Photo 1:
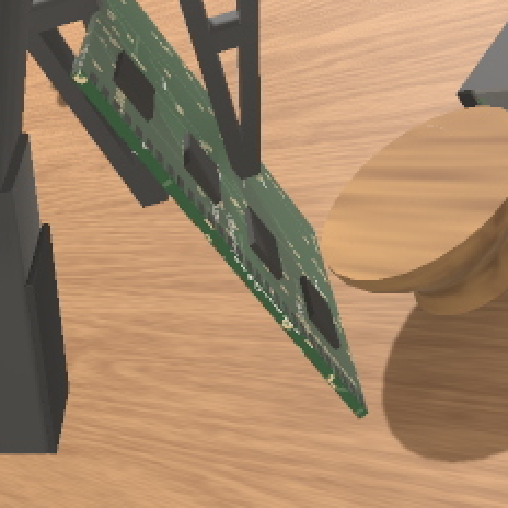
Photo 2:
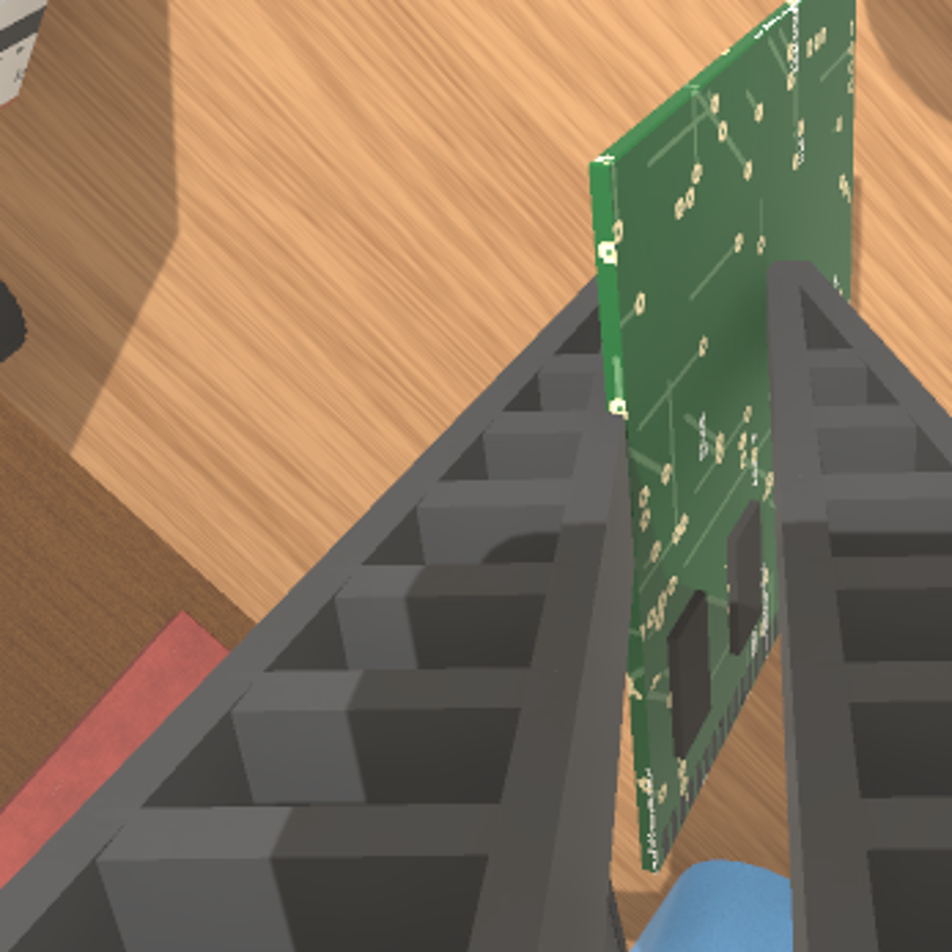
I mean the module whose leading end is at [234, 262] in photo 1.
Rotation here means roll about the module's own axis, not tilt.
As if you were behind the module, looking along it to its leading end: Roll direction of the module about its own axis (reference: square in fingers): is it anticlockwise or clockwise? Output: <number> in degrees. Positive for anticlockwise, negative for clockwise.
-21.1
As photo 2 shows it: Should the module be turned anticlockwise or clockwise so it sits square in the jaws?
anticlockwise
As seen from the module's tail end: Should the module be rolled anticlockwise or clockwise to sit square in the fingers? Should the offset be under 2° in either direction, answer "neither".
anticlockwise
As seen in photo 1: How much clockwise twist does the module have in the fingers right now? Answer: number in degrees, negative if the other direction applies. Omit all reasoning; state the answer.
-21.1
